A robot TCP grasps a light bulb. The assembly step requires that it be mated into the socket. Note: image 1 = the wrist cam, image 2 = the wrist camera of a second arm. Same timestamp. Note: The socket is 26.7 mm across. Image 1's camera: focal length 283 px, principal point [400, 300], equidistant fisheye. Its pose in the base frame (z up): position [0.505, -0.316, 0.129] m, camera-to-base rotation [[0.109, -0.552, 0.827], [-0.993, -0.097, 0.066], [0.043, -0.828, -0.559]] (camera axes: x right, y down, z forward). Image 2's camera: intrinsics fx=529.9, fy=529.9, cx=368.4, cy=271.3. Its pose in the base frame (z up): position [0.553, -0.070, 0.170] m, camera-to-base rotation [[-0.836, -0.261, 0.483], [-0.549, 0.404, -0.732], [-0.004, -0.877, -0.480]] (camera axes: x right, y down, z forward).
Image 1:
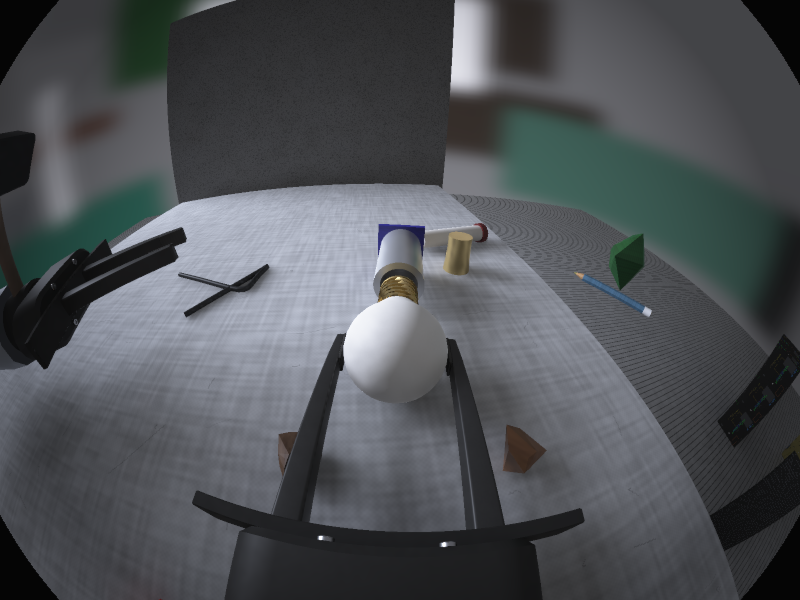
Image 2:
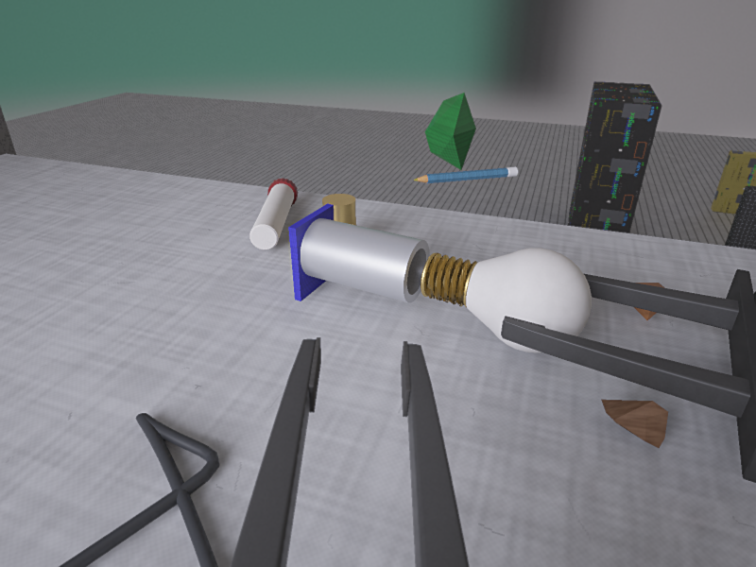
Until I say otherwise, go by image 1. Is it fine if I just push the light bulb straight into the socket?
Yes. It's lined up and straight, so slide it straight in.
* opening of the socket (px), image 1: [398, 285]
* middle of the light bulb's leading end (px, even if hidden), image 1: [398, 291]
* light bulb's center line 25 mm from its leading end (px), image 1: [397, 313]
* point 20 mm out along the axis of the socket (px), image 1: [398, 301]
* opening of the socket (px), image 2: [417, 271]
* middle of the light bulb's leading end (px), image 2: [429, 274]
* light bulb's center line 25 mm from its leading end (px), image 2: [472, 285]
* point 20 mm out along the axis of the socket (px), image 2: [450, 279]
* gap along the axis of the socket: 7.3 mm
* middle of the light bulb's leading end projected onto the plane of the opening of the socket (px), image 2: [417, 271]
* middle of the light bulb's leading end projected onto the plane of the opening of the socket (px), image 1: [398, 285]
